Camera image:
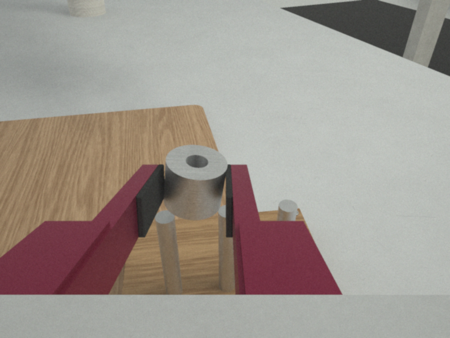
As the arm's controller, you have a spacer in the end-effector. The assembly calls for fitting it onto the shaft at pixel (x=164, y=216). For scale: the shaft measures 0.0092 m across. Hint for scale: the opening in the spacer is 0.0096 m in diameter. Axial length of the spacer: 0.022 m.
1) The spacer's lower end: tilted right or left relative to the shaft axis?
Left
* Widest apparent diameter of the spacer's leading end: 57 px
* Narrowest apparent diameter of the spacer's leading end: 37 px
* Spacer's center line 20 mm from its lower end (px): (196, 164)
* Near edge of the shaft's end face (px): (165, 223)
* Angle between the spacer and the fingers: 70°
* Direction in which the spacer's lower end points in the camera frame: [-0.14, 0.81, 0.57]
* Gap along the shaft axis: 10.1 mm
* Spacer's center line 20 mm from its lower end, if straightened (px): (190, 165)
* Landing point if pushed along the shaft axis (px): (193, 216)
